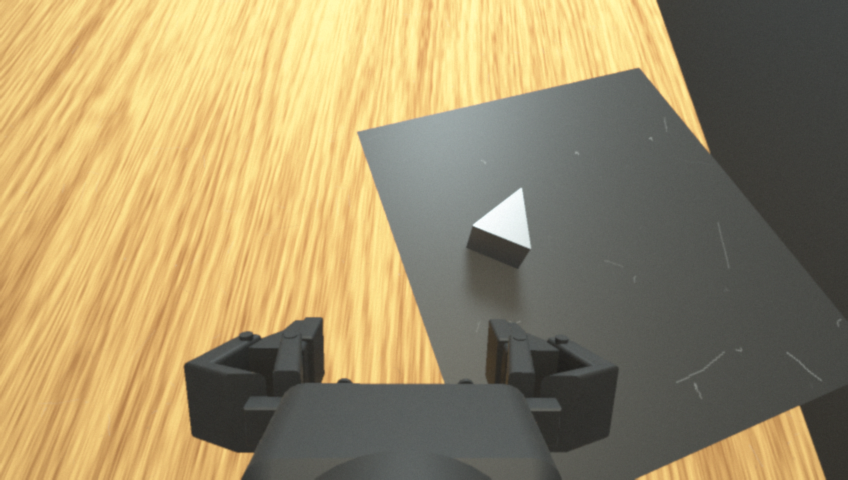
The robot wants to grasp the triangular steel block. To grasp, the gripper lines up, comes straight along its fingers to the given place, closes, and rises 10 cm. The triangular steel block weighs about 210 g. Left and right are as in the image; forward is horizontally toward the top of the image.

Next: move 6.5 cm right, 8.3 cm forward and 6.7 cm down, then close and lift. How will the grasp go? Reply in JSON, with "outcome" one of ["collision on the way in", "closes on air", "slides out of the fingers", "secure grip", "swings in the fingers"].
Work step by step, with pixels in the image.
Open fingertips: (458, 240) and (557, 242)
Their height above the table: 2.8 cm
Way in: clear.
The fingers overlap it by 0.8 cm from their tips.
They meet a corner or a slope.
That's too steep for friction to hold.
Answer: {"outcome": "slides out of the fingers"}
